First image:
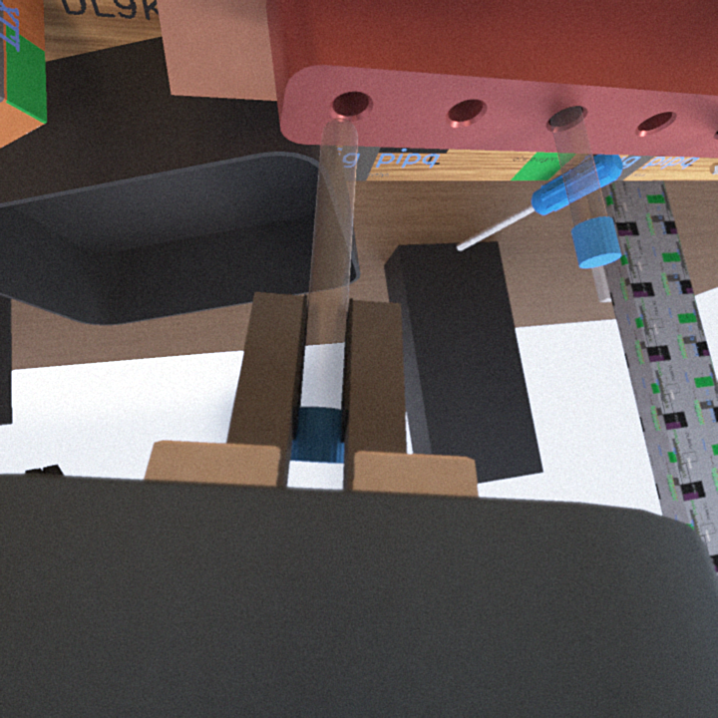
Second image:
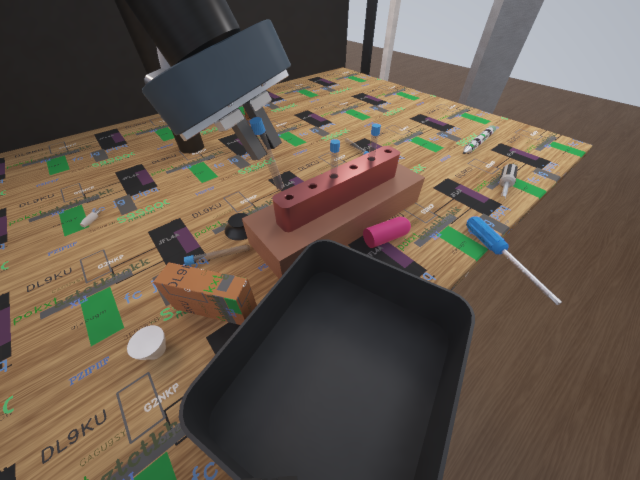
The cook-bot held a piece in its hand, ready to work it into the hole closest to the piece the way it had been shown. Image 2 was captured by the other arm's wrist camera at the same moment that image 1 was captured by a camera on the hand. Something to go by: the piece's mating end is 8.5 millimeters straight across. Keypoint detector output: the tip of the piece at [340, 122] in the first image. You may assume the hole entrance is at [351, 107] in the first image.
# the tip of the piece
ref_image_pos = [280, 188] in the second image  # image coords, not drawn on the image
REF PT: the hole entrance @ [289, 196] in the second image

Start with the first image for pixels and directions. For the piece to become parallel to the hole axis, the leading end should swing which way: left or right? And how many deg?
left, 11°
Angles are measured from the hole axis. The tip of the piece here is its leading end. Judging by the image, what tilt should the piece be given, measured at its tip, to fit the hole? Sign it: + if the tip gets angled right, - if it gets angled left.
-11°
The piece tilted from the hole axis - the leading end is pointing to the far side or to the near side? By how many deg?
far side, 4°
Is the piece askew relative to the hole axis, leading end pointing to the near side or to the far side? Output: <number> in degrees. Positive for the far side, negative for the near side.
4
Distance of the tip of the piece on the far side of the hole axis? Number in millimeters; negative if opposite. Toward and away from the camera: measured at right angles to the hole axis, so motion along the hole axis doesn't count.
-7.8
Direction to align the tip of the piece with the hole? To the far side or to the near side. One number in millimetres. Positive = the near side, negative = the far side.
-7.8
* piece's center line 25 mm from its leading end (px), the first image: [334, 219]
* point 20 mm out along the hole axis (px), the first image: [362, 179]
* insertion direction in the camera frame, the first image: [-0.14, -0.98, 0.18]
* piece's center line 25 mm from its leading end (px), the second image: [274, 170]
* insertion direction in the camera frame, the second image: [0.00, 0.69, 0.73]
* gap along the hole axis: 9.3 mm
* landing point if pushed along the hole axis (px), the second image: [281, 195]
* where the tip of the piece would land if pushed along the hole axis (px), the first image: [335, 87]
